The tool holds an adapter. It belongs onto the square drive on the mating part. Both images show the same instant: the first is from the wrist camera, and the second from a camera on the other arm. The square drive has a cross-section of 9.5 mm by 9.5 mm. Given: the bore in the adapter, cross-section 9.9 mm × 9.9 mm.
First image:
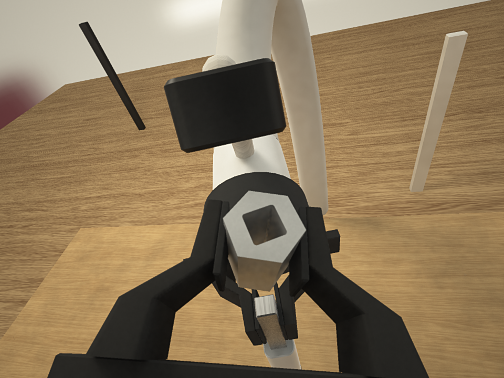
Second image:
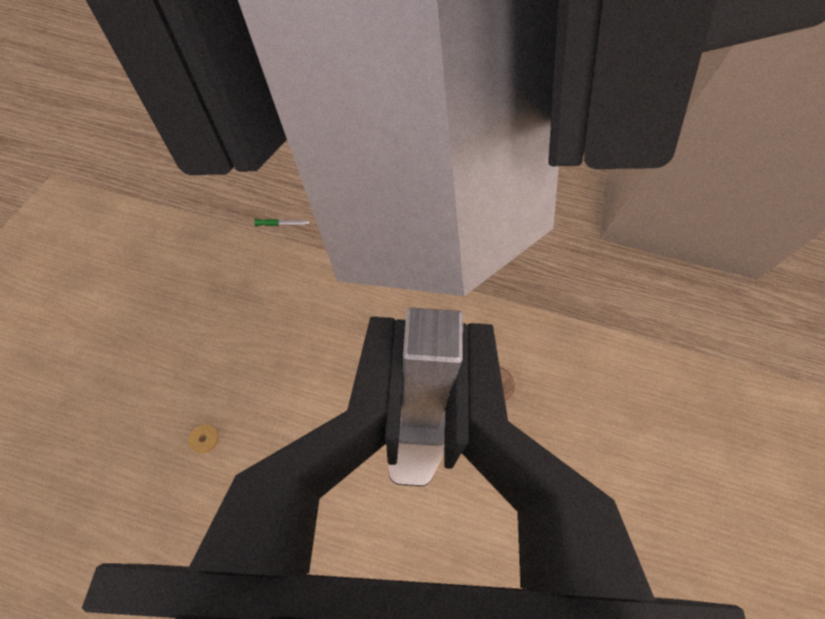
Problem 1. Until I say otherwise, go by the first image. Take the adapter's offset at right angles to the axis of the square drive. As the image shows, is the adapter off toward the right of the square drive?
Yes

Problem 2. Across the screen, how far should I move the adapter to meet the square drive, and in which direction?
3 mm to the left

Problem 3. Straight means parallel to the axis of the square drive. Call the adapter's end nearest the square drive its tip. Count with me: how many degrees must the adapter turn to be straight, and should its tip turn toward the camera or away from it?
19 degrees, toward the camera.

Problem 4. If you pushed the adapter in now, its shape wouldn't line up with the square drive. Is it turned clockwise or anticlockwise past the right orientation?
It's turned anticlockwise past it.

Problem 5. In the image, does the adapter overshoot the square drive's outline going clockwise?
No.

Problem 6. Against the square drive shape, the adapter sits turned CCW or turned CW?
CCW

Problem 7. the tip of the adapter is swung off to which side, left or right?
left

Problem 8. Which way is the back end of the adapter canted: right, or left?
It's canted right.

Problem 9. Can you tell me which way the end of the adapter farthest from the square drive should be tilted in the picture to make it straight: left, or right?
Left

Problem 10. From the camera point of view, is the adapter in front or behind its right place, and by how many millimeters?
Behind, 2 mm
